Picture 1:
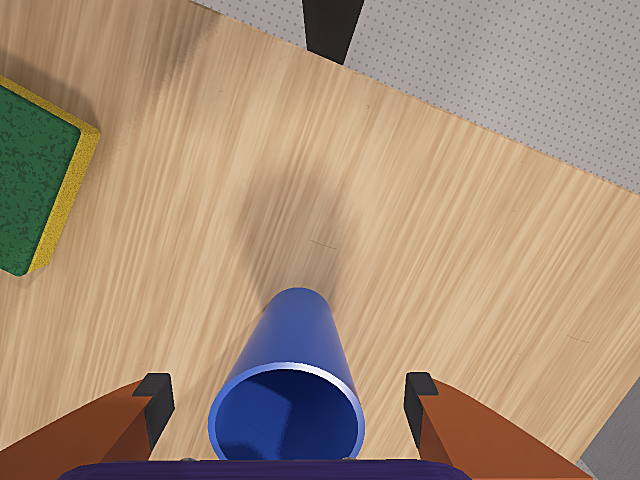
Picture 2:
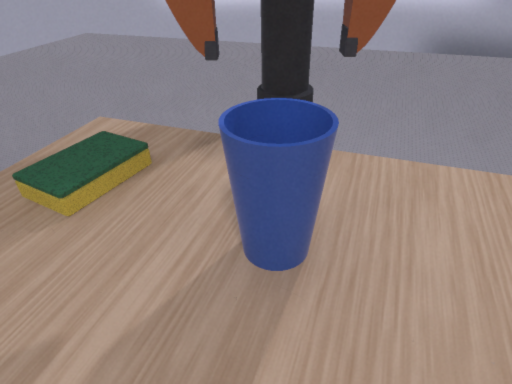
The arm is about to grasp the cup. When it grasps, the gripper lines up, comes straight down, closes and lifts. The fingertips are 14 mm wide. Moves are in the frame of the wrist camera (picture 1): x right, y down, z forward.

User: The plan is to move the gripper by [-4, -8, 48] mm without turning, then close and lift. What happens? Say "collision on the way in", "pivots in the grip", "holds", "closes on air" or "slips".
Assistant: slips

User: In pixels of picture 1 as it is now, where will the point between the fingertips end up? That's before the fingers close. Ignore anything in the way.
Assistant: [289, 333]

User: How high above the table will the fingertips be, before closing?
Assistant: 92 mm
